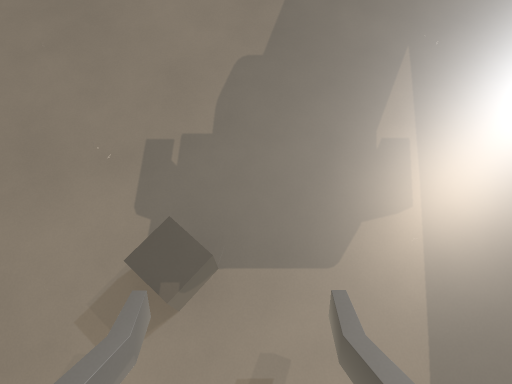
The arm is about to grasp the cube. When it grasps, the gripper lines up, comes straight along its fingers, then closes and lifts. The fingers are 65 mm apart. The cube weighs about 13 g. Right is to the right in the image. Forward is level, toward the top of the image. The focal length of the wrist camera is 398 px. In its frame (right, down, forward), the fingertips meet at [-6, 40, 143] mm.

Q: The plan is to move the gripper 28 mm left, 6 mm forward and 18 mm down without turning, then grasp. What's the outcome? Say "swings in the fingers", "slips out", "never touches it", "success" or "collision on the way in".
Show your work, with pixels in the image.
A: Open fingertips: [91, 295] and [251, 295]
Their height above the table: 12 mm
Way in: clear.
The fingers overlap it by 11 mm from their tips.
They meet a corner or a slope.
That's too steep for friction to hold.
Answer: slips out

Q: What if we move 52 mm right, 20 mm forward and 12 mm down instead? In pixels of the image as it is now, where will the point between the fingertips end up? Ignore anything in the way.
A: [370, 257]

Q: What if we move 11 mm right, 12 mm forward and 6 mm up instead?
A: [271, 266]

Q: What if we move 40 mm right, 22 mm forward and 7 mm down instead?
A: [340, 247]

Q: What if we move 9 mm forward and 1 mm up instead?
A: [239, 278]
